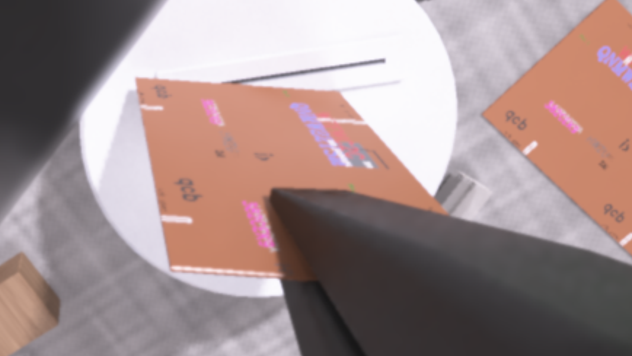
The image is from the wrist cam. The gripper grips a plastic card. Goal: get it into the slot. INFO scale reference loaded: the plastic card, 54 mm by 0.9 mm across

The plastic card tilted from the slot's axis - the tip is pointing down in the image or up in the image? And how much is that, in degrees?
6 degrees up
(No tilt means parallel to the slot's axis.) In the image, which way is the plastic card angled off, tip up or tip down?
Tip up
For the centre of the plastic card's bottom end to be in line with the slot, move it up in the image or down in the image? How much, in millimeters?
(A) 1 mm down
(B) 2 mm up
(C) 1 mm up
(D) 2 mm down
B
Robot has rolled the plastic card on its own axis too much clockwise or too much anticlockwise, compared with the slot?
clockwise
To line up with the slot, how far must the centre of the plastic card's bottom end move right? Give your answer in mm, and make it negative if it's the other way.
12
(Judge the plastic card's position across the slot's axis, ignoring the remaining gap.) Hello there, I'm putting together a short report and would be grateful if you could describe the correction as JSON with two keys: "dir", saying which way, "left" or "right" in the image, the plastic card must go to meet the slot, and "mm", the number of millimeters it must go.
{"dir": "right", "mm": 12}
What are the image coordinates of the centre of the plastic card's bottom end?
(236, 85)
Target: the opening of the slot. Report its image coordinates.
(280, 76)
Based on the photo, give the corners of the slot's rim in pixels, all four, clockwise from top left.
(179, 88), (383, 58), (383, 64), (180, 94)
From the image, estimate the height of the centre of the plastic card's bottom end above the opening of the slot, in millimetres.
2
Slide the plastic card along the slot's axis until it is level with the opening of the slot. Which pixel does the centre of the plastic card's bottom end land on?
(235, 83)
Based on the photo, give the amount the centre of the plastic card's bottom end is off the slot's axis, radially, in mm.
12
